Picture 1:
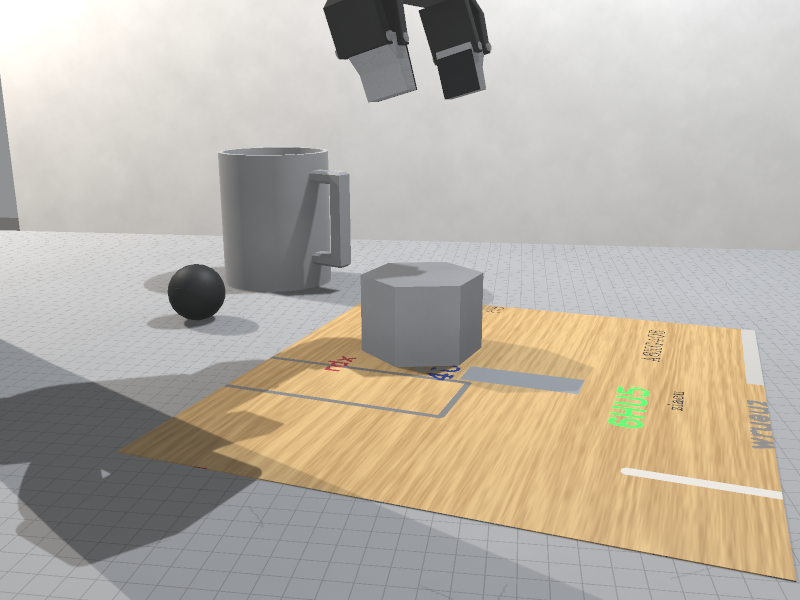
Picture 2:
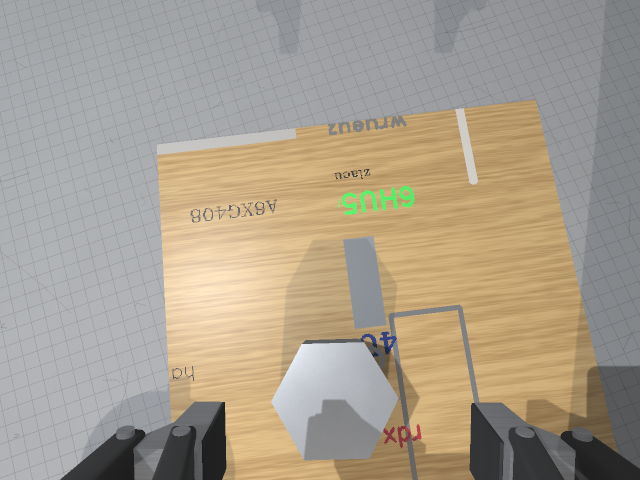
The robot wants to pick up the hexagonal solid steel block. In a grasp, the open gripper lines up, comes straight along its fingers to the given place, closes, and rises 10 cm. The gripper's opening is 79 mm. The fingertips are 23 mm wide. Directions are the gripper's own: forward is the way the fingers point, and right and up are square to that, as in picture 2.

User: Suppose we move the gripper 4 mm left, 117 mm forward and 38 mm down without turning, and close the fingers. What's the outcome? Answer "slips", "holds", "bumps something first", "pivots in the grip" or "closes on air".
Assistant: holds

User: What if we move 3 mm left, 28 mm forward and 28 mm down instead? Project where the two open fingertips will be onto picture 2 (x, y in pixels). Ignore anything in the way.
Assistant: (235, 466) and (435, 467)

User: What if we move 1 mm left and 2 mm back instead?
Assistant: (222, 438) and (469, 439)

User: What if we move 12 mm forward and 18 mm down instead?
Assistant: (234, 465) and (457, 467)

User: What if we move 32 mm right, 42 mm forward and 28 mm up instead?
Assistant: (323, 317) and (514, 317)
